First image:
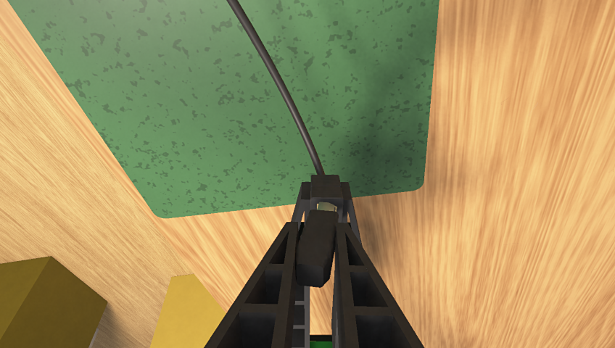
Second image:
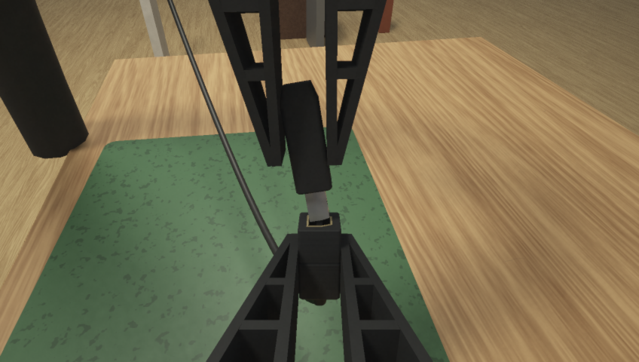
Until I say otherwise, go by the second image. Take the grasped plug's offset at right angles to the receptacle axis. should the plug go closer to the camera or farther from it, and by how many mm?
closer to the camera, 2.2 mm
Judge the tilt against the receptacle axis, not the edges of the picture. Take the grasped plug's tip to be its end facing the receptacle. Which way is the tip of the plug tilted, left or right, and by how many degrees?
Right, 9 degrees
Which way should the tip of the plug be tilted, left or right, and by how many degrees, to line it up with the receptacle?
Left, 9 degrees
